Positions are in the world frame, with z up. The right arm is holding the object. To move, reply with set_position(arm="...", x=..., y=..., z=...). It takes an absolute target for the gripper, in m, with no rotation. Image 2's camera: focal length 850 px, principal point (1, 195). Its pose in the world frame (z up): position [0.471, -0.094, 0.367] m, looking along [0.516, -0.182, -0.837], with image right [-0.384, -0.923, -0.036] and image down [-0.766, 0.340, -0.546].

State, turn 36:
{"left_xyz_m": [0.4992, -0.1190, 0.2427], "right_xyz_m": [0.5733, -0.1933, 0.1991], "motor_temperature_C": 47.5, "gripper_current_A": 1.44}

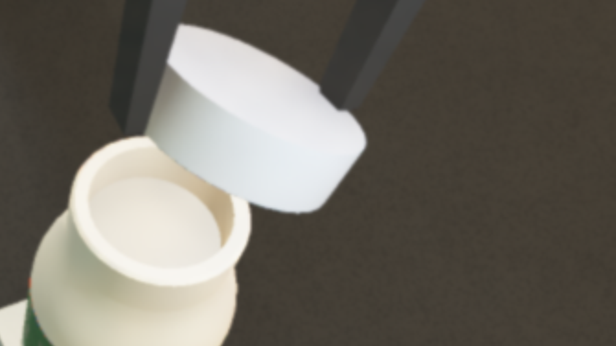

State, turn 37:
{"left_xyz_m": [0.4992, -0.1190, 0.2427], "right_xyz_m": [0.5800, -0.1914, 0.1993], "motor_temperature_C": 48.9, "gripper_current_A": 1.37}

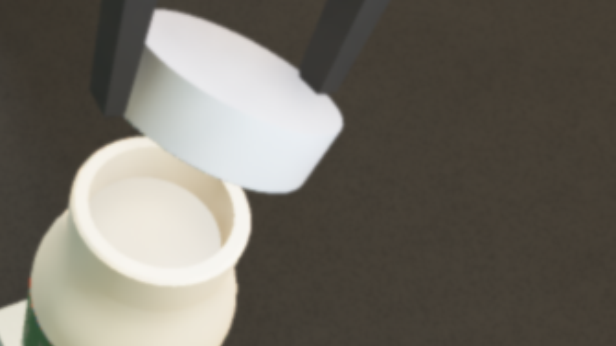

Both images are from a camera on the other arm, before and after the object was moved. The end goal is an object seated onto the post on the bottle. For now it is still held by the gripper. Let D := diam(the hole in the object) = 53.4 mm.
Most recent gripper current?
1.37 A
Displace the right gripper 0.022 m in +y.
set_position(arm="right", x=0.5800, y=-0.1694, z=0.1993)
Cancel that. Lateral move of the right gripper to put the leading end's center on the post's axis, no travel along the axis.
set_position(arm="right", x=0.5804, y=-0.1866, z=0.1997)
